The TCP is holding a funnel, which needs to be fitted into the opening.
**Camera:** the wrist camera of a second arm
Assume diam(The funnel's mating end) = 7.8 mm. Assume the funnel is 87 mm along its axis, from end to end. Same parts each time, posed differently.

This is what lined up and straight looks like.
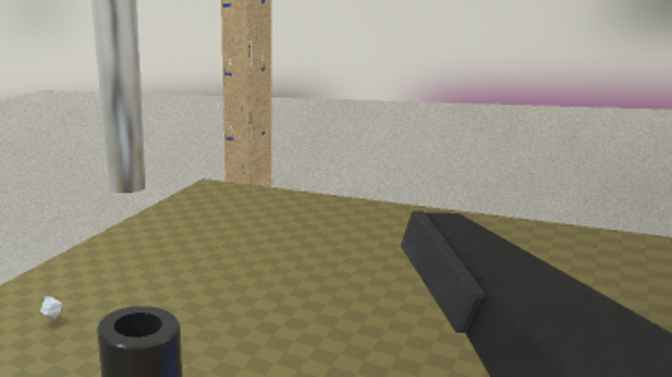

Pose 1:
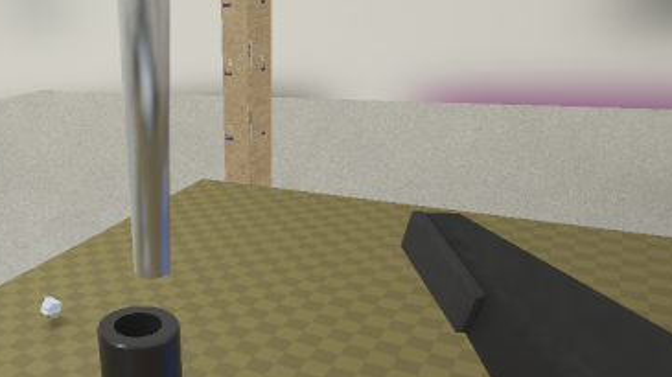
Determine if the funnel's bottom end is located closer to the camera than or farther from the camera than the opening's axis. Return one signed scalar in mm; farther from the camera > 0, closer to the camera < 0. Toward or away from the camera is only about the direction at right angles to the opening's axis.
-2.4

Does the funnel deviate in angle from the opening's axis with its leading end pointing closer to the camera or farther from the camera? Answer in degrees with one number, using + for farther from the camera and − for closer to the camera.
6

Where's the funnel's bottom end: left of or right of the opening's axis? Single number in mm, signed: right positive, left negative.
3.2
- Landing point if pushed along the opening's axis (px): x=156, y=330

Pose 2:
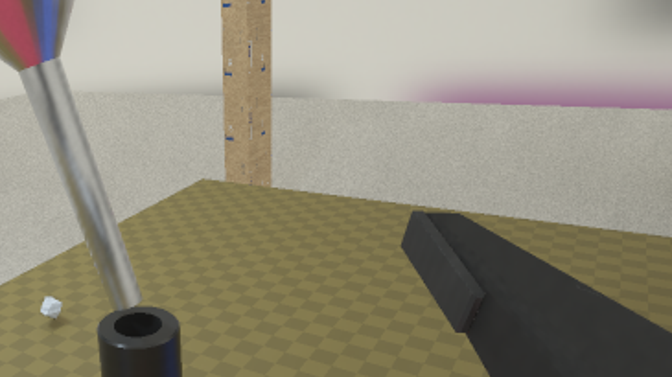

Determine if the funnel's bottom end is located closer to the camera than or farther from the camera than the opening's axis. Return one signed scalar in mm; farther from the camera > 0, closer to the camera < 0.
4.0

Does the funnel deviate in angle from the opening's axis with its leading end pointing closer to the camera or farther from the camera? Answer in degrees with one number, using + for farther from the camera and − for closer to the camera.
-5

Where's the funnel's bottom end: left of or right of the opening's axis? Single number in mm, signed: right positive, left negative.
-1.7
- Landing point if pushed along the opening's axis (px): x=128, y=314

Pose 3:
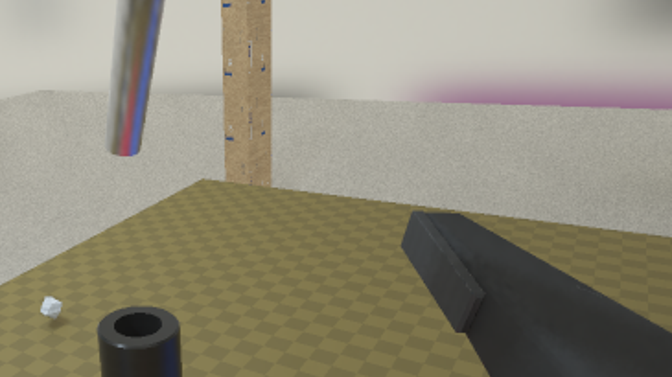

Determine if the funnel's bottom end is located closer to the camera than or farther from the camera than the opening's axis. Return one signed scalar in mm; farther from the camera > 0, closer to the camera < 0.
1.6

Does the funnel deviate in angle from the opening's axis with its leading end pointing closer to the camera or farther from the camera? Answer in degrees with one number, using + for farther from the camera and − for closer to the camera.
19

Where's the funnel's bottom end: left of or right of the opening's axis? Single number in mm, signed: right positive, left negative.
-0.4
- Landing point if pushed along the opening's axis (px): x=135, y=320

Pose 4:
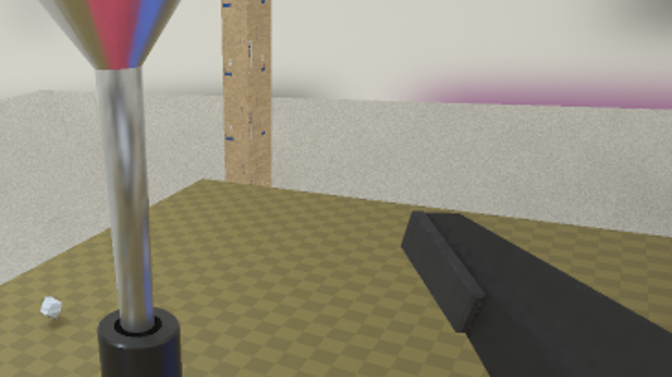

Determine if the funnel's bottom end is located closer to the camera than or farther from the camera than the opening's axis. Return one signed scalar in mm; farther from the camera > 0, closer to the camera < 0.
0.0

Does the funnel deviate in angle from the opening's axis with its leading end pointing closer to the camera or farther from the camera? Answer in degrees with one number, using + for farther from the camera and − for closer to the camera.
0

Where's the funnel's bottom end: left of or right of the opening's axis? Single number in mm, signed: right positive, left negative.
0.0
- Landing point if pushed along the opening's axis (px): x=137, y=324

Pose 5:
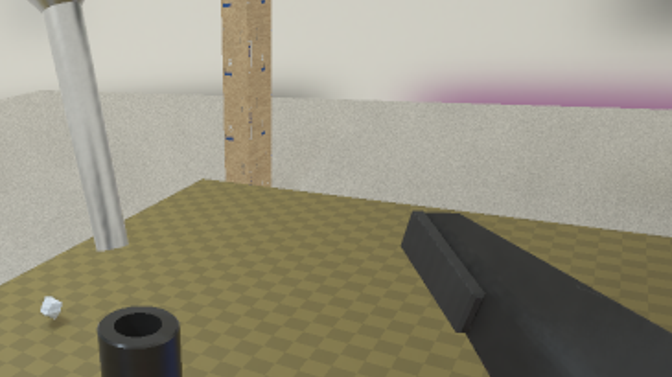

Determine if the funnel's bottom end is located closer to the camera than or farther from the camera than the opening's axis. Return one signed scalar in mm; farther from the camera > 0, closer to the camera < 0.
8.9

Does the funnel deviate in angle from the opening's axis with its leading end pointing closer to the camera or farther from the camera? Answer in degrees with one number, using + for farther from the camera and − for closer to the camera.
-18

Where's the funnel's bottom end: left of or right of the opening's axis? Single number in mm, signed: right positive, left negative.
-3.6
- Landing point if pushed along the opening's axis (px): x=117, y=303
